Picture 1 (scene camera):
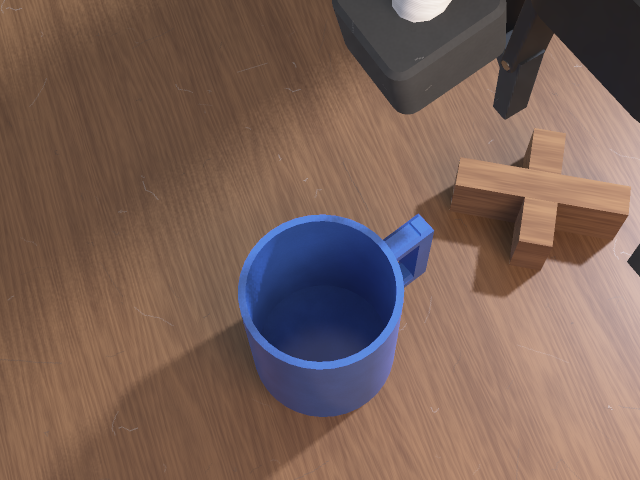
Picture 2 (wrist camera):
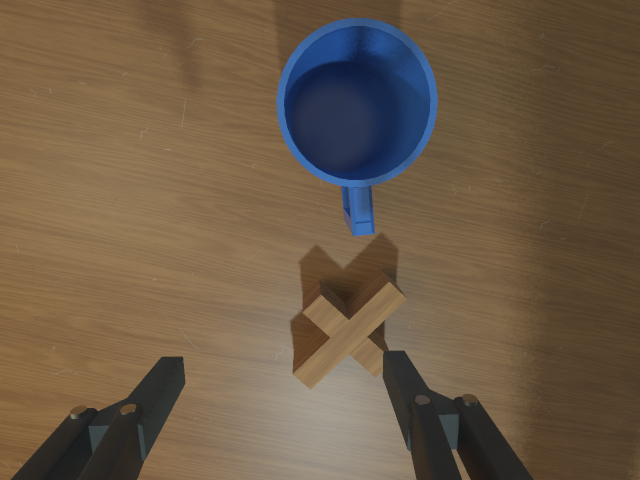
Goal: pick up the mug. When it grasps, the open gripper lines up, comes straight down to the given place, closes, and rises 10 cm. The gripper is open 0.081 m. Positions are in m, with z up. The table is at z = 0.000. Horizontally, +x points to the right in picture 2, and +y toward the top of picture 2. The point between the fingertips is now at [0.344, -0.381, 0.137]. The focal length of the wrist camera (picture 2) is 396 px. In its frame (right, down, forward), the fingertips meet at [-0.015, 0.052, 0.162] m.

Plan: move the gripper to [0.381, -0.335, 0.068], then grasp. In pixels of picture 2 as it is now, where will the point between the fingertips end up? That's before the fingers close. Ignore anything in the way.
[356, 225]

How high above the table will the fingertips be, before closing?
0.068 m

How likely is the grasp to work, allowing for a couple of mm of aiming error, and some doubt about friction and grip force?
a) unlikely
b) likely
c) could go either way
b
